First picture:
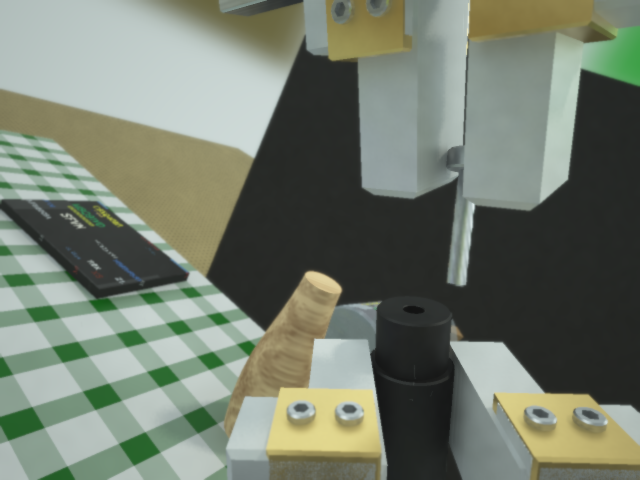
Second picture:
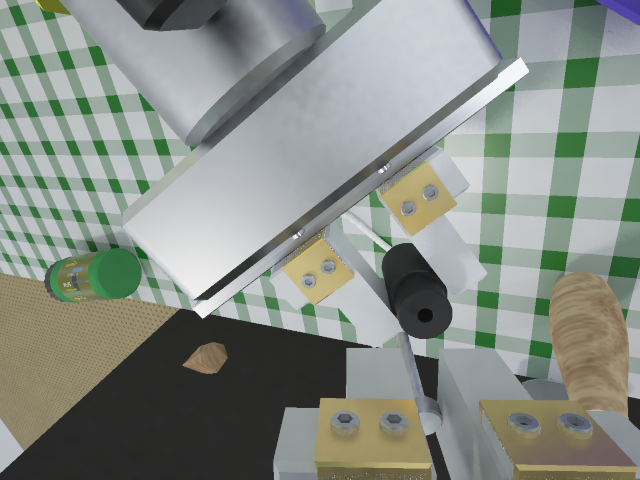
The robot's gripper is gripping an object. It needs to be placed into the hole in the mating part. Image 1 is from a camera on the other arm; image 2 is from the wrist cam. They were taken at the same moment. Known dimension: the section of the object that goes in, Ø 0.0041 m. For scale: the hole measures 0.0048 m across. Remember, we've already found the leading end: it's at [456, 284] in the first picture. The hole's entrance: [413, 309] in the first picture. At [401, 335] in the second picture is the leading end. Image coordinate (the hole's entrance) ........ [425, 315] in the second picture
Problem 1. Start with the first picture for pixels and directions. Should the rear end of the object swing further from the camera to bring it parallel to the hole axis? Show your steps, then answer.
If it were straight, the object would be seen about 71° from end-on
It's seen about 84° from end-on
Its rear end leans 84 - 71 = 13° further from the camera, so its leading end points nearer to the camera
=> No

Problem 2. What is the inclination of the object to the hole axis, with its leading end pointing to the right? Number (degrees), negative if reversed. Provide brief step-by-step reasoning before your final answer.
Leading end at [456, 284]
10 mm back along its center line: [461, 239]
If it were straight, that would be at [459, 240]
The difference has a component of 1.9 px to the right
At about 4.84 px/mm, that's 1.9 / 4.84 = 0.4 mm
Its rear end leans asin(0.4 / 10) = 2° that way, so its leading end points to the left
=> -2

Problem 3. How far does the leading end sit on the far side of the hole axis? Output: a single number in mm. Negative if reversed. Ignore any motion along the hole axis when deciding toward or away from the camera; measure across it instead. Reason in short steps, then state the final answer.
The first picture: leading end at [456, 284], hole at [413, 309]
The second picture: leading end at [401, 335], hole at [425, 315]
Let g be the gap along the axis, d the offset away from the first picture's camera, and s the offset to the right in the first picture
s ≈ 8.8 mm
In the first picture it looks 6.1 mm out along the axis: 0.92 g + 0.38 d - 0.02 s = 6.1
In the second picture it looks 3.2 mm out along the axis: 0.5 g + 0.87 d + 0.03 s = 3.2
Solving: g = 7.1 mm, d = -0.7 mm
=> -0.7

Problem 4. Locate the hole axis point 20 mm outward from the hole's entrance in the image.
[418, 223]

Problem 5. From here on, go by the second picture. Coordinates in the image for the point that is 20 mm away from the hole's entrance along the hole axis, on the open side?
[439, 351]

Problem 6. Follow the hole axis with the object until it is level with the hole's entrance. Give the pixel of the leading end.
[398, 324]

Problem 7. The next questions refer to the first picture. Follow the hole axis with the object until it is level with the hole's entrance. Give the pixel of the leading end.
[453, 314]

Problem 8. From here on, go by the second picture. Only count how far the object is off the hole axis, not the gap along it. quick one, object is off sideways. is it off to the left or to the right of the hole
to the left

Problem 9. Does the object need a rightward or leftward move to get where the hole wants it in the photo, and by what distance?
Rightward, 8.8 mm

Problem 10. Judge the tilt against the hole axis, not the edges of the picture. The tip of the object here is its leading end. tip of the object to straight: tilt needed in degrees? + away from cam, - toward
+13°

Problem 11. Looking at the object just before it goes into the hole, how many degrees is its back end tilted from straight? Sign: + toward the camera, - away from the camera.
-13°
